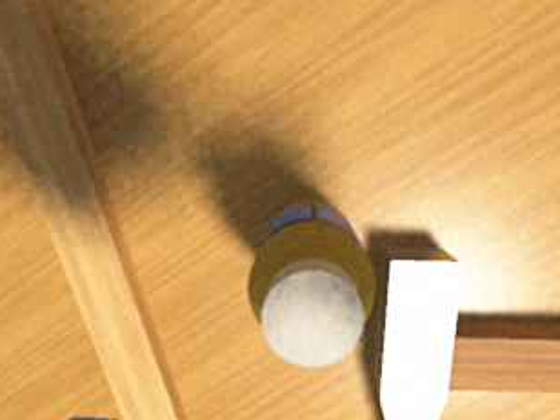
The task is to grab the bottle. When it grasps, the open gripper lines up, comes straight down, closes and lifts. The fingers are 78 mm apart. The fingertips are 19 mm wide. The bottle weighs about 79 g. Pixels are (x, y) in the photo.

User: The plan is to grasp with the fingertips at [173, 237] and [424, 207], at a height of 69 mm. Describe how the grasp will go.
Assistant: It slips out as the fingers close.
